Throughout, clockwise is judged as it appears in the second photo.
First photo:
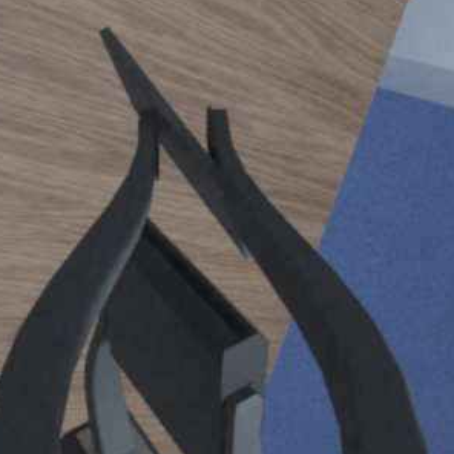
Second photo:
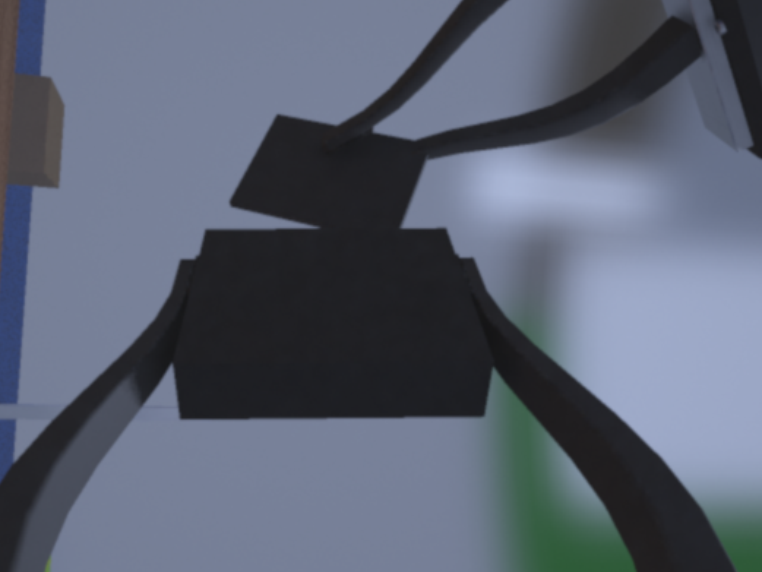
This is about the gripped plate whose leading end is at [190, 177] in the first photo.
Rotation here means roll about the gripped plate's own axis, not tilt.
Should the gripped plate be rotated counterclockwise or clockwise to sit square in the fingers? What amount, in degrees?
32 degrees counterclockwise
